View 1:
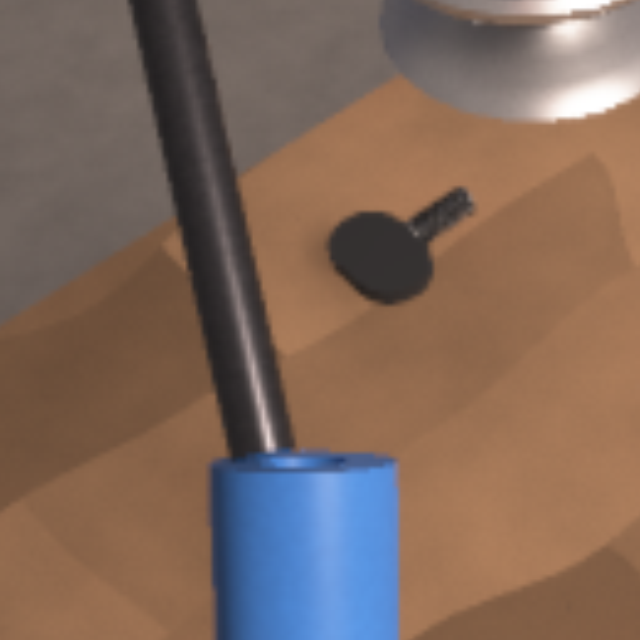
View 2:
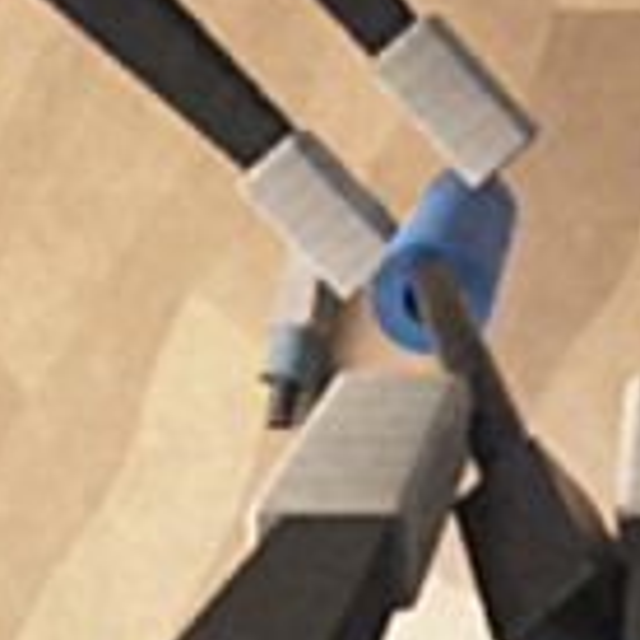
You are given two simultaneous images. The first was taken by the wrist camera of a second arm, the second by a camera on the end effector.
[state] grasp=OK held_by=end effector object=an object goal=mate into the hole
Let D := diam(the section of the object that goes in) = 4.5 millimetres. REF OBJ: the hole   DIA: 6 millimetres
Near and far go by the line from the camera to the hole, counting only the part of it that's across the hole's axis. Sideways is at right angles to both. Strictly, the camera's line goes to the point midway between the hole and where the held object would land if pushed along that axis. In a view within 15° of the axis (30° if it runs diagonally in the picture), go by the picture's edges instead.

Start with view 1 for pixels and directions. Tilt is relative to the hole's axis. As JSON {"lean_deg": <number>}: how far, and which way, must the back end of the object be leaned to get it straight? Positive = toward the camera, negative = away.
{"lean_deg": 11.3}
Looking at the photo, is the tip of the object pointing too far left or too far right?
It's pointing too far right.
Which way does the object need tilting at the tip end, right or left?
Left
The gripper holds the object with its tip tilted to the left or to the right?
The tip is tilted to the right.
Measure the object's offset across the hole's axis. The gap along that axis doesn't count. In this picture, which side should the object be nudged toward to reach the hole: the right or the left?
It should be nudged toward the right.
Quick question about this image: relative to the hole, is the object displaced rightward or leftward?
It's displaced leftward.
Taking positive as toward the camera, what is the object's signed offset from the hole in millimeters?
+2.4 mm
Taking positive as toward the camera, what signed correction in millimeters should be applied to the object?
-2.4 mm
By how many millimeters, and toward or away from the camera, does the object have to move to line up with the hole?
2.4 mm away from the camera.
